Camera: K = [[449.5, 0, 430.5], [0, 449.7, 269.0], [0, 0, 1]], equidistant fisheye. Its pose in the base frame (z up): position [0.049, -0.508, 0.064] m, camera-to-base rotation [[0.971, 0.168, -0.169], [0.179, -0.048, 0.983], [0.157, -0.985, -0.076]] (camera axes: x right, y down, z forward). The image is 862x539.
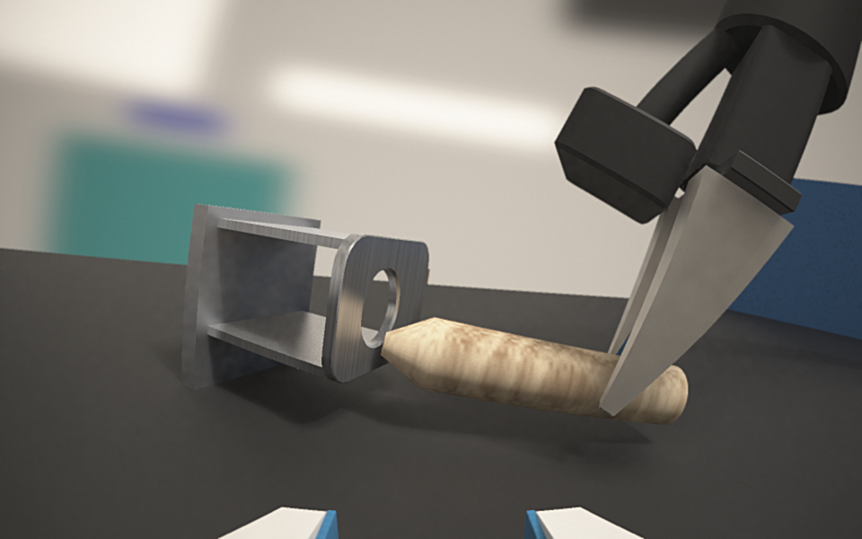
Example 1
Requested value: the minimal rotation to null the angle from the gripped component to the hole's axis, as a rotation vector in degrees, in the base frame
[-1, -5, -26]
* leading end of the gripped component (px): (383, 343)
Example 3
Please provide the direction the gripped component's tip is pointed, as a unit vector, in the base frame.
[-0.96, -0.27, 0.08]
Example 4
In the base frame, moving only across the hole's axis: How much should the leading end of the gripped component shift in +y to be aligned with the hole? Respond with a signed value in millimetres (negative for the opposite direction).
0.6
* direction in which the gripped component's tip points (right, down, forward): [-0.97, -0.23, -0.11]
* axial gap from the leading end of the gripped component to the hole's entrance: 2.6 mm
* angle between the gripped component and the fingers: 75°
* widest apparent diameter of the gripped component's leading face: 23 px
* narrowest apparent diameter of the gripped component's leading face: 1 px
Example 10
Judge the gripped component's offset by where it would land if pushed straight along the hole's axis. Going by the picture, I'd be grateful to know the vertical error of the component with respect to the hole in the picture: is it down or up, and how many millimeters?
Down, 10.9 mm
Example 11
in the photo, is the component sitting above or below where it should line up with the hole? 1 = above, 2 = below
2
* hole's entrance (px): (381, 308)
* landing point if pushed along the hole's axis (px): (376, 341)
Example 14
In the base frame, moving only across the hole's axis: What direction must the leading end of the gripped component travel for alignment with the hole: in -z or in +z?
+z
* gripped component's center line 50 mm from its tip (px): (529, 373)
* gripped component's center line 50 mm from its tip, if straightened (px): (539, 381)
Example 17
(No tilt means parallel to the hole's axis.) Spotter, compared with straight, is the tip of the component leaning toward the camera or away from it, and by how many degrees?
Toward the camera, 26°
